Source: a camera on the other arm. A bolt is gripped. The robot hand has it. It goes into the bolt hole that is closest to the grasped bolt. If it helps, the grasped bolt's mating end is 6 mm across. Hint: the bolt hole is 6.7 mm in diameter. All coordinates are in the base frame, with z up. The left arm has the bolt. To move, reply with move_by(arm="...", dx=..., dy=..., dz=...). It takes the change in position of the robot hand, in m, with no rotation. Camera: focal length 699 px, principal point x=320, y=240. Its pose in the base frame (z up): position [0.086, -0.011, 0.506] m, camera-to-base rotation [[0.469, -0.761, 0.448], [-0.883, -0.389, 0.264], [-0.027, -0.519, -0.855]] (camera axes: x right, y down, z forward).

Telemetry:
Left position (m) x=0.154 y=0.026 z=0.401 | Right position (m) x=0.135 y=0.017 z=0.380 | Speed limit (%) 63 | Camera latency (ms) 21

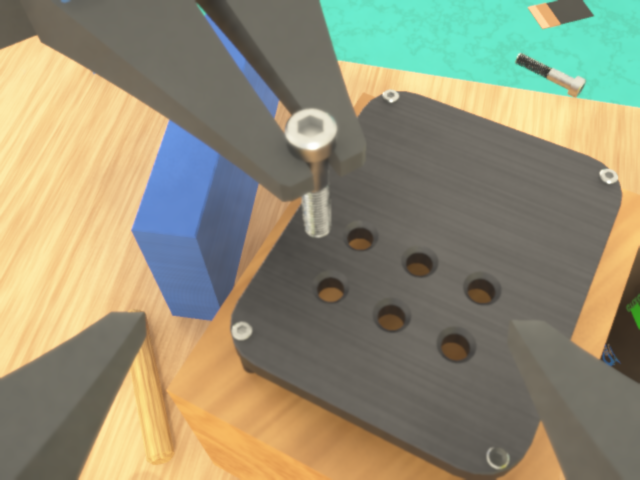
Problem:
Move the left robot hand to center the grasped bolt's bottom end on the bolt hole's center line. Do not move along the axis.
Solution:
move_by(arm="left", dx=-0.002, dy=-0.004, dz=0.000)
